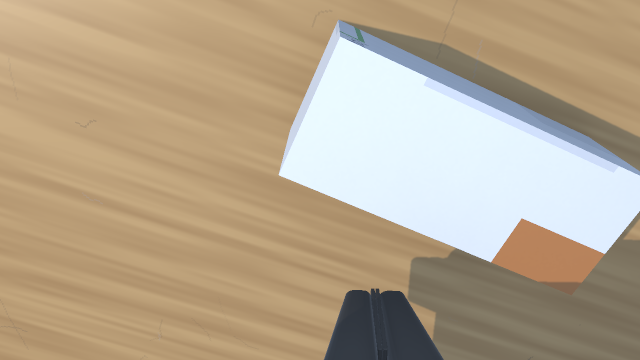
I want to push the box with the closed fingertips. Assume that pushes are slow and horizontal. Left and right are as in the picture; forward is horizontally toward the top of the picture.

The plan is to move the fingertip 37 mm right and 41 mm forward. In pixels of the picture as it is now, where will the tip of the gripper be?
(581, 143)

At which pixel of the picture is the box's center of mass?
(451, 153)

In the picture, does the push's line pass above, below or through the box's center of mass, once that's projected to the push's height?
Below it

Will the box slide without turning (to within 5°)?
No.

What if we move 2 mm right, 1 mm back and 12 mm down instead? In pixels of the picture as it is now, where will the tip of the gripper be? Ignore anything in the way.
(378, 285)
